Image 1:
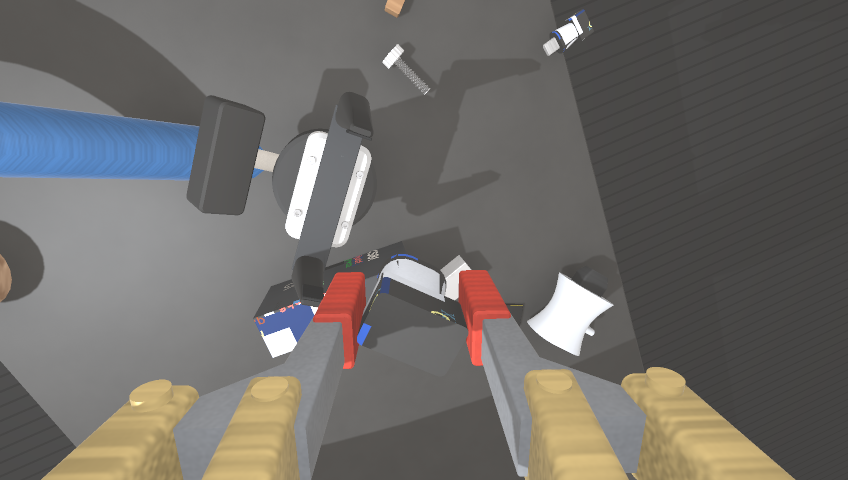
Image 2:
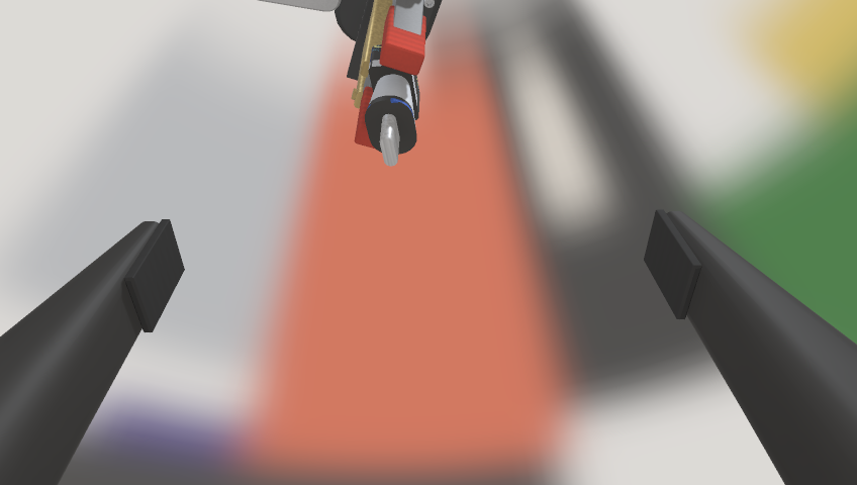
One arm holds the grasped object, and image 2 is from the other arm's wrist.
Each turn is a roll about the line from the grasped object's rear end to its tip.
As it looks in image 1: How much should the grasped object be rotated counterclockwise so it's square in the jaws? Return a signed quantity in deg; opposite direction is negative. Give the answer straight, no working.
26
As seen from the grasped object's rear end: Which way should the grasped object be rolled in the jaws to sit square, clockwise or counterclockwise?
counterclockwise
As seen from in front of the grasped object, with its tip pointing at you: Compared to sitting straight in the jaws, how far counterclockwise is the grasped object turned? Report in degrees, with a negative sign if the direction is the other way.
26
